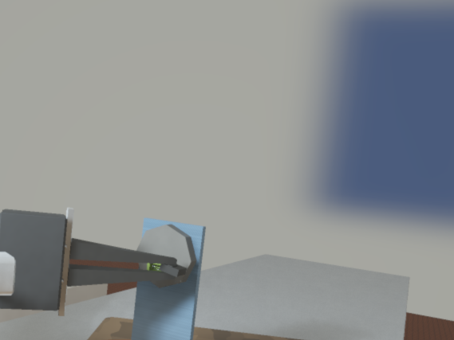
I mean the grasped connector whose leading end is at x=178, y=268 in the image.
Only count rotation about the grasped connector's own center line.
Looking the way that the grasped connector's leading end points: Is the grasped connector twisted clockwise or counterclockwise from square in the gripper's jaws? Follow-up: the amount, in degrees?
Clockwise, 10°
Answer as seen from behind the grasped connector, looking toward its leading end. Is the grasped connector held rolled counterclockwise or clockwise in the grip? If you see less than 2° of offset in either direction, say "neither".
Clockwise
